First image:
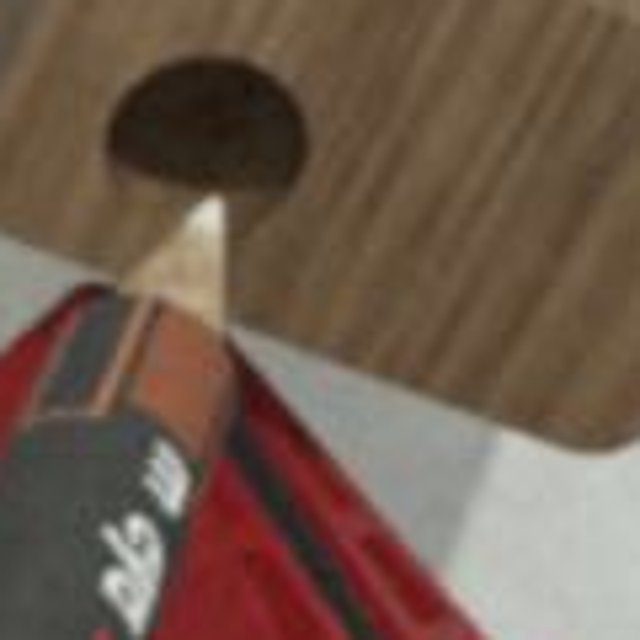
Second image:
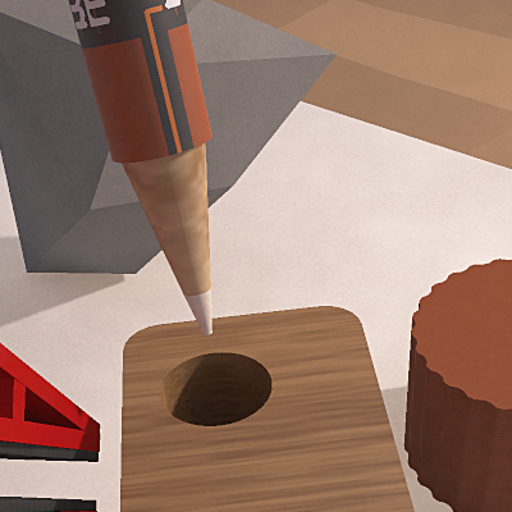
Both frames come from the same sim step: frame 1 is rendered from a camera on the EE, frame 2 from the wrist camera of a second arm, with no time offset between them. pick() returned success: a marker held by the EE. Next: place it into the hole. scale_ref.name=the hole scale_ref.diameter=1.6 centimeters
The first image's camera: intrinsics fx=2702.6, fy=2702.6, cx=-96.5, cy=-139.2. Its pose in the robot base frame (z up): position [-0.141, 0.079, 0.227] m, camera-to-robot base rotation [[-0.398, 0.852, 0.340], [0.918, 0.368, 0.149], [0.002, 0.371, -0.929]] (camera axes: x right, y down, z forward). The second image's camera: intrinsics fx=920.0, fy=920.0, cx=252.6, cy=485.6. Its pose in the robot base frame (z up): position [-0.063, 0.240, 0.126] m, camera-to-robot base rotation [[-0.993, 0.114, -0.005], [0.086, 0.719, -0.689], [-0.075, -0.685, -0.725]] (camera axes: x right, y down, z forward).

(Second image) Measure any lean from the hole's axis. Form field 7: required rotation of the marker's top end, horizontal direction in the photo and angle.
Right, 6°
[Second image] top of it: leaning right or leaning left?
left
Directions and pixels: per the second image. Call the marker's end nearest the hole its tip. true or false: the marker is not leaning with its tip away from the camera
true
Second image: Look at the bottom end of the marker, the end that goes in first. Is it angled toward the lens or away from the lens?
toward
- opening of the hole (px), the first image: x=205, y=148
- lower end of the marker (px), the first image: x=213, y=206
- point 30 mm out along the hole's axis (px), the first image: x=252, y=357
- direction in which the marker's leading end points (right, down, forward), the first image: [0.29, -0.35, 0.89]
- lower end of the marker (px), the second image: x=207, y=333
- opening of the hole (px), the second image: x=216, y=387
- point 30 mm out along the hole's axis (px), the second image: x=189, y=194
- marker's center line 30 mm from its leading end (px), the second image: x=150, y=99
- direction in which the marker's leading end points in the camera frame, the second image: [0.20, 0.84, 0.50]
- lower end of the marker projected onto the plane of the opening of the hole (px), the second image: x=214, y=386
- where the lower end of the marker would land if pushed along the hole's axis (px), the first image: x=200, y=147
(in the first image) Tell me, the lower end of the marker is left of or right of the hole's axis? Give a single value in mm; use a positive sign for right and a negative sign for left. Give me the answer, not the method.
-0.4
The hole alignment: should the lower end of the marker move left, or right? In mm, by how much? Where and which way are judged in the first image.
right, 0.4 mm
